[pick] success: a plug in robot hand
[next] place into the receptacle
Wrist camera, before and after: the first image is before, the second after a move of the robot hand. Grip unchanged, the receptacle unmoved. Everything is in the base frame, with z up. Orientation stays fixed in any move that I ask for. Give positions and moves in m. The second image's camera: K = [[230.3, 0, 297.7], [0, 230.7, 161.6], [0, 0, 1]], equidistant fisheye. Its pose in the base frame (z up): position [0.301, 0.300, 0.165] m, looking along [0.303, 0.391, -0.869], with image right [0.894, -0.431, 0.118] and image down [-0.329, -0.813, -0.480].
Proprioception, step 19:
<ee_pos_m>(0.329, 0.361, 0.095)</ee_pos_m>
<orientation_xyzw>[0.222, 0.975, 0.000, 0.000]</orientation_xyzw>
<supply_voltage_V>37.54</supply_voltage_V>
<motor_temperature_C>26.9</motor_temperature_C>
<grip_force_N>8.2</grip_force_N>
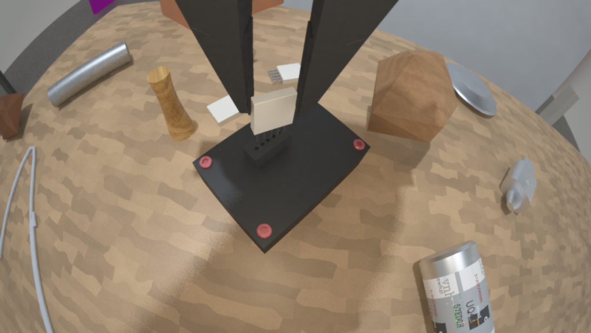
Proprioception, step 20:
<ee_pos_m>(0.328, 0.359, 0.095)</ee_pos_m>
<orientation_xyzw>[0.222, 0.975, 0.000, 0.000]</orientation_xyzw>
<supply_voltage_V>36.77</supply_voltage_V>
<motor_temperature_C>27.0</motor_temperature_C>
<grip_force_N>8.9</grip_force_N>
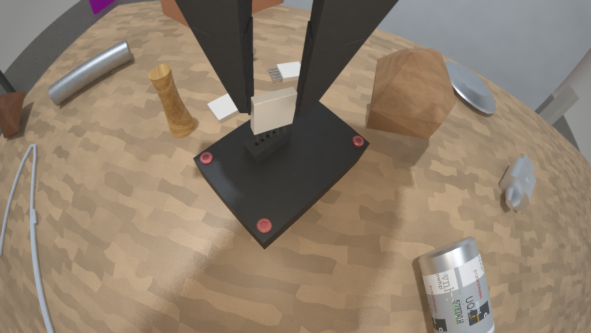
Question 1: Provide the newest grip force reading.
8.9 N
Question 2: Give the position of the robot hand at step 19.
(0.329, 0.361, 0.095)
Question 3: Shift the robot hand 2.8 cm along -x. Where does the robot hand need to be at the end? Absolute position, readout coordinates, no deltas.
(0.300, 0.359, 0.095)
